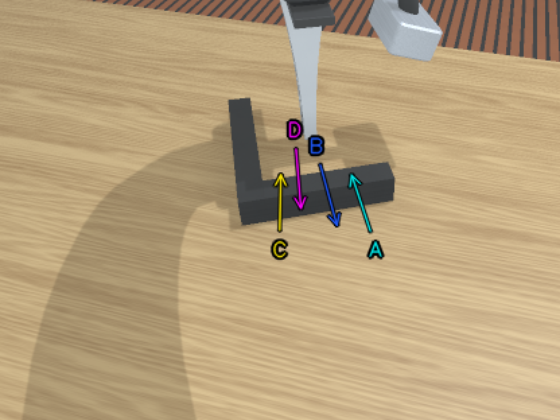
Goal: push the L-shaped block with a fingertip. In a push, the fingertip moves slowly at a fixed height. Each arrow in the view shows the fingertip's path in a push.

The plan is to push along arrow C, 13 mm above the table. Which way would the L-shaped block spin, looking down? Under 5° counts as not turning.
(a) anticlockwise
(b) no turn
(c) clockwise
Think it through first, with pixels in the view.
The push goes from (279, 230) to (280, 174).
In the view, it goes mostly up.
The center of mass is at (280, 169).
The push's line passes through the center of mass.
Pushing up, through the center of mass, slides it with almost no turn.
Answer: b
